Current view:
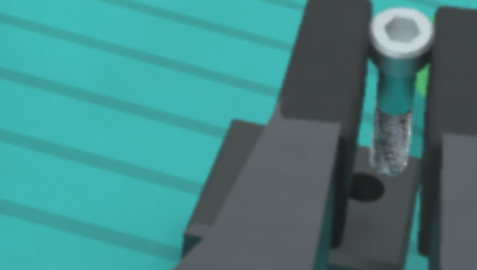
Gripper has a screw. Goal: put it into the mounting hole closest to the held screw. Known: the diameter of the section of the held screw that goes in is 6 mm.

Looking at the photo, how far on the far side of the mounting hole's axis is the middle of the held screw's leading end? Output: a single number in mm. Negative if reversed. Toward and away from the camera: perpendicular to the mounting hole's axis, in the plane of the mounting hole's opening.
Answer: -3.7
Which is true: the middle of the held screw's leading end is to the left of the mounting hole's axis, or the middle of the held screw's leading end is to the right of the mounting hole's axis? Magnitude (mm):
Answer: right, 3.2 mm
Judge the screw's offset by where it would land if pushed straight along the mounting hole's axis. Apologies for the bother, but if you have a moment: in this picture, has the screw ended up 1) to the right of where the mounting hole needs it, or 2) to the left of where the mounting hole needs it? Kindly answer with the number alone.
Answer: 1
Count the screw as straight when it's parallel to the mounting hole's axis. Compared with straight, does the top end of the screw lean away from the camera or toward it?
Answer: toward
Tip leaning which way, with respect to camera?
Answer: Away from the camera.
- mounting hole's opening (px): [363, 187]
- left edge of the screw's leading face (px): [370, 158]
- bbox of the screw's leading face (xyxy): [370, 146, 406, 176]
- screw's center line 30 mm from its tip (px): [400, 45]
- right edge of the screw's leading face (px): [406, 164]
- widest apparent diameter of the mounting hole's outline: 44 px
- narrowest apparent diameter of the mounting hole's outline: 29 px
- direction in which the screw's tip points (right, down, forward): [-0.13, 0.65, 0.75]
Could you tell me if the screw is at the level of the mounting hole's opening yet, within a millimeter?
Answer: no
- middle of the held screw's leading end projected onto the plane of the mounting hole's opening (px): [378, 205]
